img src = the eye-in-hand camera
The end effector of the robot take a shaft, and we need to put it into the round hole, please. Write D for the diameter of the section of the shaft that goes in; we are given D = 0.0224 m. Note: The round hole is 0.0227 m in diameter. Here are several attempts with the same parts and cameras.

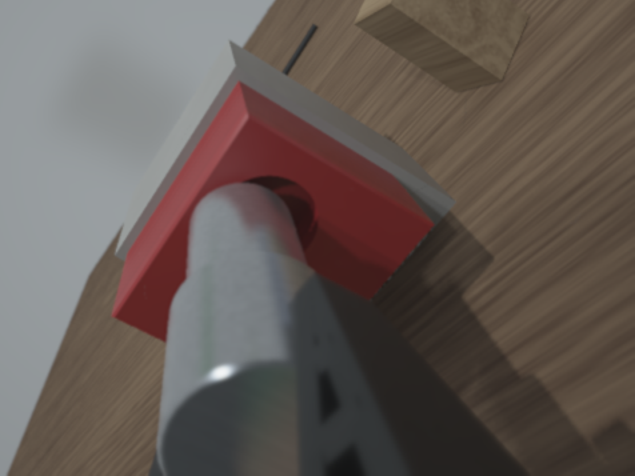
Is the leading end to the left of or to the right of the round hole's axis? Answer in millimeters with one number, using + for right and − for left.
-6

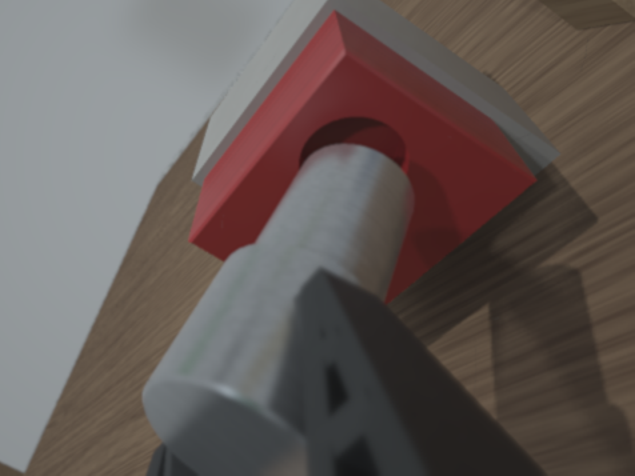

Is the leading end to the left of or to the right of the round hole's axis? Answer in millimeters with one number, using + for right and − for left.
0

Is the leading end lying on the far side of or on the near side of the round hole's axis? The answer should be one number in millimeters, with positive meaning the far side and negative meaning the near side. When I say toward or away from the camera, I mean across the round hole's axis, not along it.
0

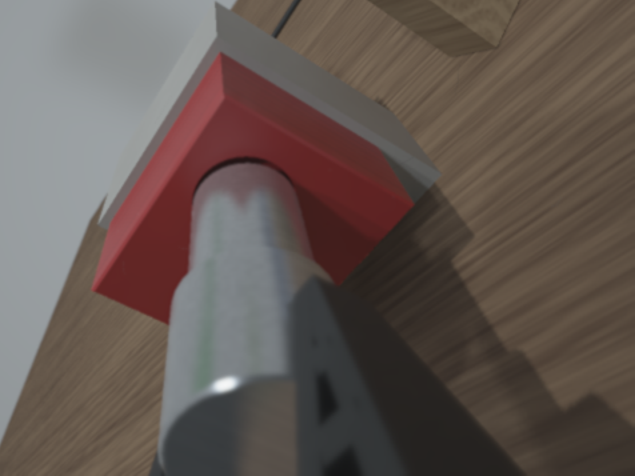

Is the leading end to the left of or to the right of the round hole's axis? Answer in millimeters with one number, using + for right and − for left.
0

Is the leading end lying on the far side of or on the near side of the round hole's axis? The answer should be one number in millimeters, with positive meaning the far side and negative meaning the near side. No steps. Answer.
0
